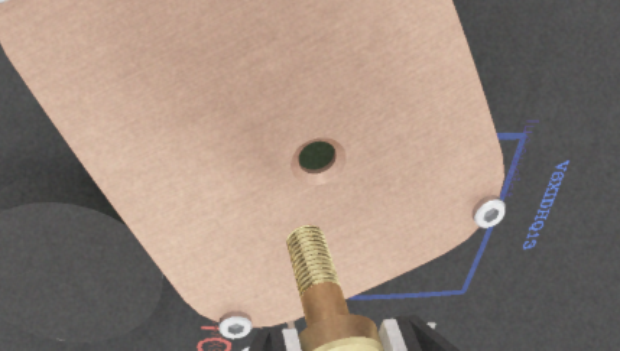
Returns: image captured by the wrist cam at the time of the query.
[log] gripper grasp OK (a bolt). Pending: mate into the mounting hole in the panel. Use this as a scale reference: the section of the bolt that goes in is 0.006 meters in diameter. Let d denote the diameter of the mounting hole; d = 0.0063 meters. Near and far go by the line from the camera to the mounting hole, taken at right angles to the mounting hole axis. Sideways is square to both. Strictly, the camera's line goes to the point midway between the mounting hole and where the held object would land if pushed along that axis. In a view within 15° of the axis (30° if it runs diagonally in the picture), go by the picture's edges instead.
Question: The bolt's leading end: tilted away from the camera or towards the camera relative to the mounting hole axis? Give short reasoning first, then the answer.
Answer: If it were straight, the bolt would be seen about 42° from end-on
It's seen about 46° from end-on
Its tail end leans 46 - 42 = 4° away from the camera, so its leading end points towards the camera
Answer: towards
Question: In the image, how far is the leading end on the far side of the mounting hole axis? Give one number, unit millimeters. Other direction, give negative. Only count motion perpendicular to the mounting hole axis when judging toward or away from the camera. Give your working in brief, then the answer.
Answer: Leading end at (304, 238), mounting hole at (318, 162)
Gap along the axis ≈ 10.1 mm
Pushed straight in, it lands at (294, 198)
Its miss has a component of 27.8 px away from the camera
Scale that way ≈ 4.88 px/mm
Offset = 27.8 / 4.88 = 5.7 mm
Answer: 5.7
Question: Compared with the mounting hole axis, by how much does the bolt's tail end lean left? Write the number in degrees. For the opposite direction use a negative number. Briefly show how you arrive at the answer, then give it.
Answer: Leading end at (304, 238)
20 mm back along its center line: (334, 340)
If it were straight, that would be at (328, 335)
The difference has a component of 4.0 px right
At about 7.87 px/mm, that's 4.0 / 7.87 = 0.5 mm
Its tail end leans asin(0.5 / 20) = 1° that way, so its leading end points left
Answer: -1
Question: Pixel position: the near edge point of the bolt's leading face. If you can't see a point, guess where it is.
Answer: (300, 225)
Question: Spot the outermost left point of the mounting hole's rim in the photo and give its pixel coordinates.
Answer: (299, 168)
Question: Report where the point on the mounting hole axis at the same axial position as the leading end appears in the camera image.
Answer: (331, 199)
